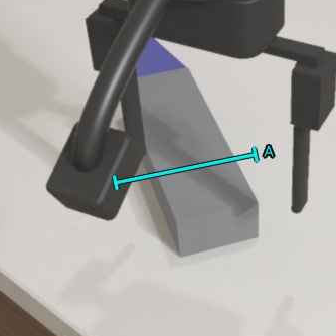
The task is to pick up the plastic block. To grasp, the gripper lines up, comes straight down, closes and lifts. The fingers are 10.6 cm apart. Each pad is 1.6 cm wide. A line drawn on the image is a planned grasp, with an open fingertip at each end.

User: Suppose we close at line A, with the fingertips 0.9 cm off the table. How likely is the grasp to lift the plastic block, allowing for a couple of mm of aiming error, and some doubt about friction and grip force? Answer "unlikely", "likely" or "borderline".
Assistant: likely
